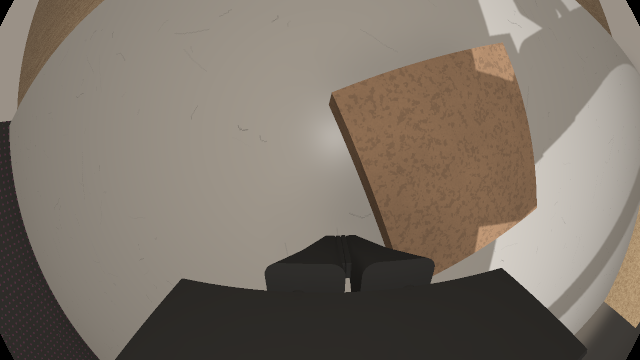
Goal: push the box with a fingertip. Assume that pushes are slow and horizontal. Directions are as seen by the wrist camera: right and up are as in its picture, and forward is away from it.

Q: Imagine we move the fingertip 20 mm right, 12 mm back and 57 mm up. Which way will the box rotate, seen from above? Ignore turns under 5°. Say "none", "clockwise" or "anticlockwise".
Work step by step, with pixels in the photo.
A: The push goes from [340, 241] to [384, 131].
In the photo, it goes mostly up.
The center of mass is at [451, 157]. Projected to the push's height, it's at [447, 156].
The push's line passes left of the center of mass.
Pushing up, left of the center of mass, turns it clockwise.
Answer: clockwise

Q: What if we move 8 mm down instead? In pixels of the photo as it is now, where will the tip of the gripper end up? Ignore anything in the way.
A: [340, 256]
